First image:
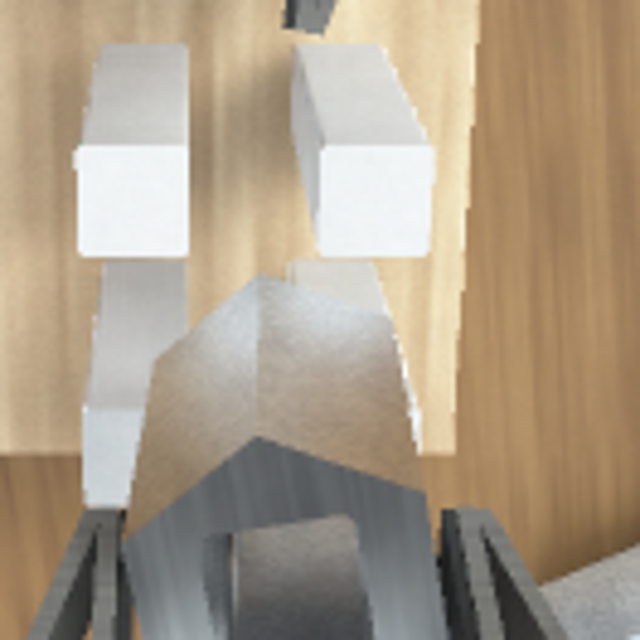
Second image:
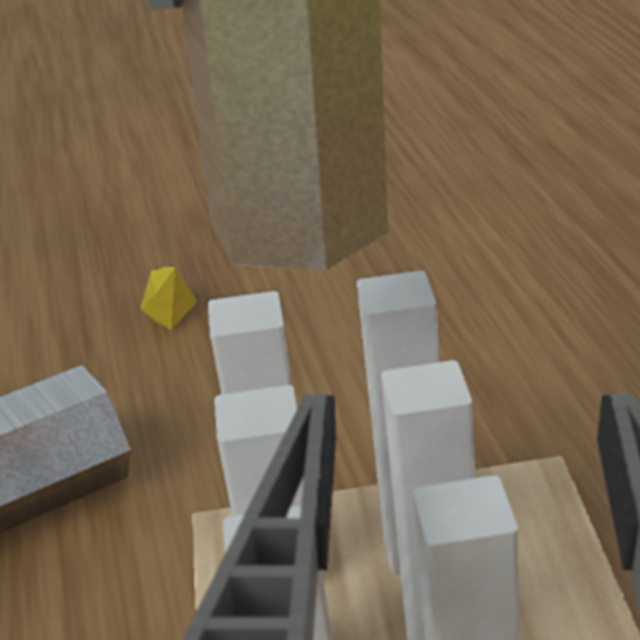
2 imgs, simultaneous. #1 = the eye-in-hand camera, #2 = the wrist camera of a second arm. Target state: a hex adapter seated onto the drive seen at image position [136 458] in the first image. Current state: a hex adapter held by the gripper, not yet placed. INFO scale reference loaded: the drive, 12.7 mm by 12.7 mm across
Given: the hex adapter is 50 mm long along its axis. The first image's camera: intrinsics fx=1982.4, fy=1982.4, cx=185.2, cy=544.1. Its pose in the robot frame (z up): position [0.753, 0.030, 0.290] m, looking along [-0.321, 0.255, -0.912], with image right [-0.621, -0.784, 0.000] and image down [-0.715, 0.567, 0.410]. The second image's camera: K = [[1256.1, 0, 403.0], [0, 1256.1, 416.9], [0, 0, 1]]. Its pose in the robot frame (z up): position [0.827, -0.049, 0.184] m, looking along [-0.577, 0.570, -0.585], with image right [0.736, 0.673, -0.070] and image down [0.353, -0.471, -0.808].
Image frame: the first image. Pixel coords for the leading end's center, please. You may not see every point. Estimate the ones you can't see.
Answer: (284,403)

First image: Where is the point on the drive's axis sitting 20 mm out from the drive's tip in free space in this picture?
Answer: (132,526)

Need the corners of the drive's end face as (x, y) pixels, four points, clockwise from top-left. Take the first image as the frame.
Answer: (81,408), (189,408), (189,507), (84,507)

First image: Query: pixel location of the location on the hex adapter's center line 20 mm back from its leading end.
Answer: (285,470)

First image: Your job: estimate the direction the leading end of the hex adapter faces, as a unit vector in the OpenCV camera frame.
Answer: [0.04, -0.39, 0.92]

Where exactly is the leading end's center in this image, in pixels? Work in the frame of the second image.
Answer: (298,229)

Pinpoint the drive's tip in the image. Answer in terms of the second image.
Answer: (395,291)

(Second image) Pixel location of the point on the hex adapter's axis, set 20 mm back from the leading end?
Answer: (288,109)

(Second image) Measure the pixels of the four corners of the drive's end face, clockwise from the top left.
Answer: (356,279), (424,270), (436,304), (365,314)

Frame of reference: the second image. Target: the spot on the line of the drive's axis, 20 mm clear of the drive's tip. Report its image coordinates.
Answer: (387,190)

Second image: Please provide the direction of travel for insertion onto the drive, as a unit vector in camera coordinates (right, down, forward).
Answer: [0.07, 0.81, 0.58]

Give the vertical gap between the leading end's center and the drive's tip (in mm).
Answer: 23

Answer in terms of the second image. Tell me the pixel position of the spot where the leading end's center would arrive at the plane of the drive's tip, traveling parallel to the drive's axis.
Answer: (314,349)

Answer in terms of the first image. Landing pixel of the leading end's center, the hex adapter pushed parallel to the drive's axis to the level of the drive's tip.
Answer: (275,335)

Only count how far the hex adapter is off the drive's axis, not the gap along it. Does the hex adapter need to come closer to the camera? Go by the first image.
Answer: No.

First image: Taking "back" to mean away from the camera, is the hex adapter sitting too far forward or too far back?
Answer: too far forward

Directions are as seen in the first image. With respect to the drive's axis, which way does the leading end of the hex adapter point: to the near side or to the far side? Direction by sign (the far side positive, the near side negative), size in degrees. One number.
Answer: 1.3

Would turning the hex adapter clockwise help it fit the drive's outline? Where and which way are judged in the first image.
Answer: Yes.

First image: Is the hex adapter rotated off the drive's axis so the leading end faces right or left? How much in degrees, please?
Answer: 2.3 degrees right

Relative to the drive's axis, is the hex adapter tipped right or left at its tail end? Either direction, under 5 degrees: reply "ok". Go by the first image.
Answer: ok
